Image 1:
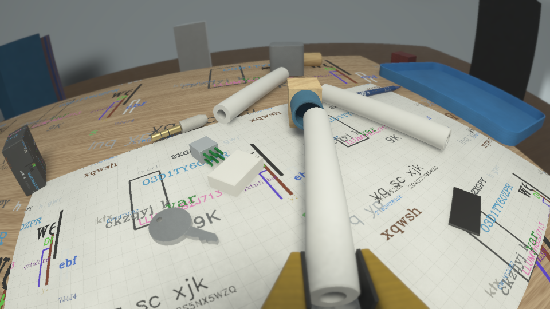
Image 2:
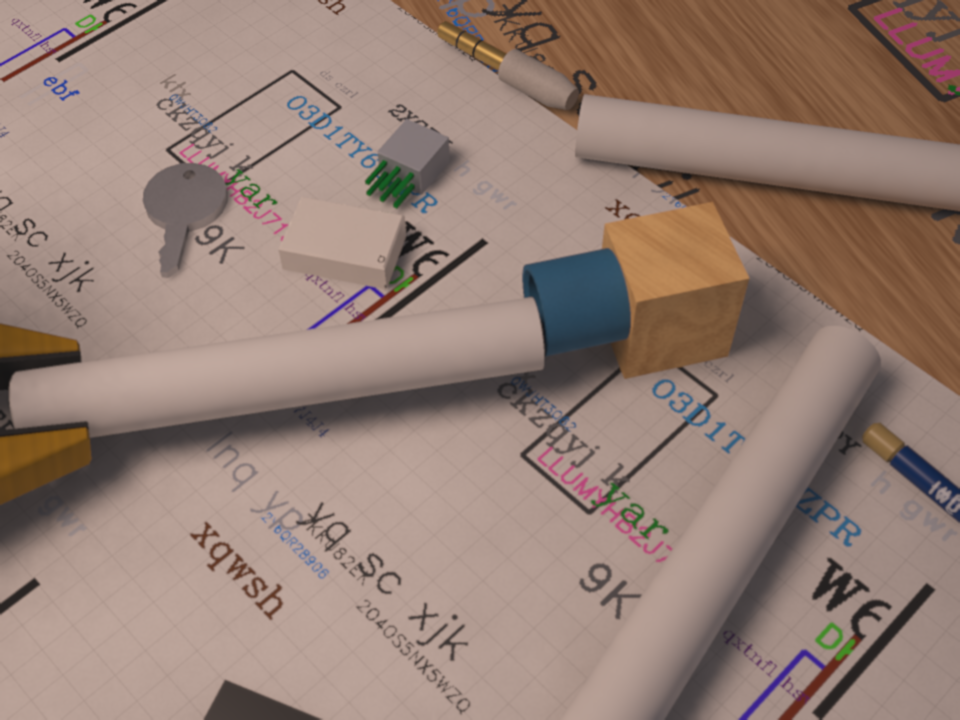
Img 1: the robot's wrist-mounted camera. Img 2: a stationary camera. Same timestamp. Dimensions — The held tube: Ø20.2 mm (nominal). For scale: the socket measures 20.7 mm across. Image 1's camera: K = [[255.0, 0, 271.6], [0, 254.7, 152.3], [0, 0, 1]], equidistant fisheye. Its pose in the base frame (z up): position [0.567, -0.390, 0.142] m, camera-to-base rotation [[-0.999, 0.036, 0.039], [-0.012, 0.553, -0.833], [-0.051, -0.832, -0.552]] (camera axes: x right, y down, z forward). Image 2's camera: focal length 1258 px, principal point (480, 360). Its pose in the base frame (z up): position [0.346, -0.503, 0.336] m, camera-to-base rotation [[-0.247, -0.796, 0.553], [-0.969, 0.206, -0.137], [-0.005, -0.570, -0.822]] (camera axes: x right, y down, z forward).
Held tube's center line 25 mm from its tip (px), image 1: (318, 135)
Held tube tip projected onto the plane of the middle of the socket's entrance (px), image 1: (315, 118)

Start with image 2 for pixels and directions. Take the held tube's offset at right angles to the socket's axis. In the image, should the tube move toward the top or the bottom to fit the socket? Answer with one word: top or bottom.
top
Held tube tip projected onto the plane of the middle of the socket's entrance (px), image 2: (540, 332)

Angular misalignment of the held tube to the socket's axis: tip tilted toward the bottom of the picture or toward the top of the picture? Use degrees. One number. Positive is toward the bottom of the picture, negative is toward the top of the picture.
3.4

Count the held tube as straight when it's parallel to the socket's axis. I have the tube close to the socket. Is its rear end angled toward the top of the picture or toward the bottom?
Top
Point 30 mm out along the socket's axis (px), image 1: (313, 134)
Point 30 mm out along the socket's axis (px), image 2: (428, 332)
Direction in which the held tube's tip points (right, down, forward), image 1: [0.09, -0.56, 0.82]
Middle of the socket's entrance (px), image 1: (308, 115)

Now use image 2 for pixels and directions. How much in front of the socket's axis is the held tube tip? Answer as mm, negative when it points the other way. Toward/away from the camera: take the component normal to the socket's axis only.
1.1
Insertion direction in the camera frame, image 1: [0.01, -0.55, 0.83]
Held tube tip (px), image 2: (536, 333)

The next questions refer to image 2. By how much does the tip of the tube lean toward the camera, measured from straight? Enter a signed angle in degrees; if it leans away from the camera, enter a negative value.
2.8°

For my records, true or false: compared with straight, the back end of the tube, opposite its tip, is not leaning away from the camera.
False
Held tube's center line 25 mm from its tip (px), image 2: (447, 346)
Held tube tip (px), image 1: (316, 119)
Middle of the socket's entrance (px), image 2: (534, 310)

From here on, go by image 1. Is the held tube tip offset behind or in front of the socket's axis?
Behind

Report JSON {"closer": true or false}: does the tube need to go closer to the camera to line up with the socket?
{"closer": true}
